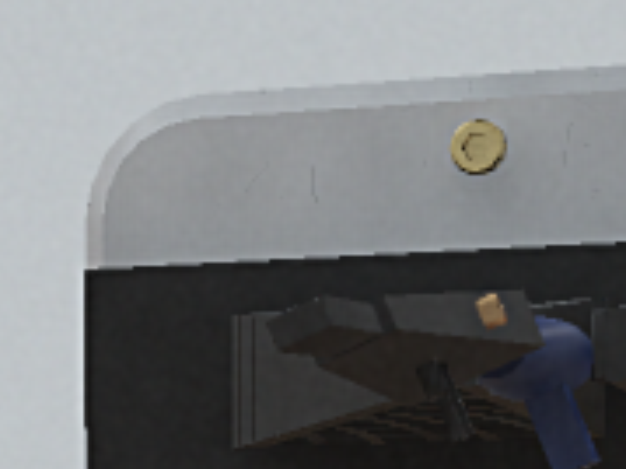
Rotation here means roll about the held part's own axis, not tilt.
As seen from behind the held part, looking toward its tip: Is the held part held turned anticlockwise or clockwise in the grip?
clockwise
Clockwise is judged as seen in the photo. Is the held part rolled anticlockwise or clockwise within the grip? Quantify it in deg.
23 degrees anticlockwise
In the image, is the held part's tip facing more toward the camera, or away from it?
toward
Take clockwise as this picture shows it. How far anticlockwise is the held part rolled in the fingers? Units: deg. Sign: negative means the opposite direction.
23
